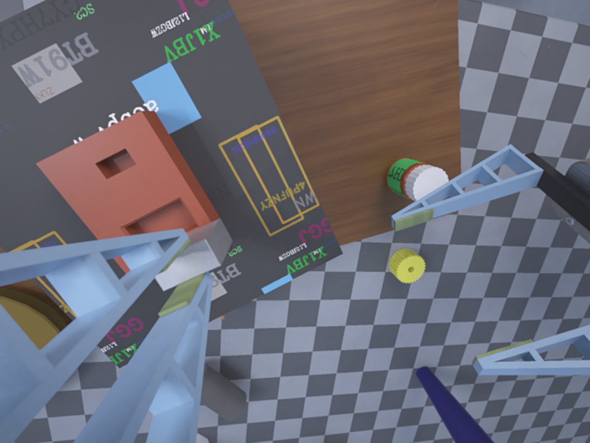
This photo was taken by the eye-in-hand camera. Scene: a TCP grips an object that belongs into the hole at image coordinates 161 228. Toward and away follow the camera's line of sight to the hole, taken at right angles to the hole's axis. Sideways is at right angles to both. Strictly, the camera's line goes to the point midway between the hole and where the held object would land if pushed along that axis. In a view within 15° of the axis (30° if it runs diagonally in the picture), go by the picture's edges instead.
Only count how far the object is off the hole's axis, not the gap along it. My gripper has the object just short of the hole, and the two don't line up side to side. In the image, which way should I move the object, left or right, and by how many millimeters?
Left, 17.1 mm
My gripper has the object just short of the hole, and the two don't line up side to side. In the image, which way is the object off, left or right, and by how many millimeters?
Right, 17.1 mm
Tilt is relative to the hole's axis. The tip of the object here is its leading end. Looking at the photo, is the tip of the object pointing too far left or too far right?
It's pointing too far right.
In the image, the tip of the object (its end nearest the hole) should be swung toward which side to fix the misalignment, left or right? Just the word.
left
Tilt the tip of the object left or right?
Left
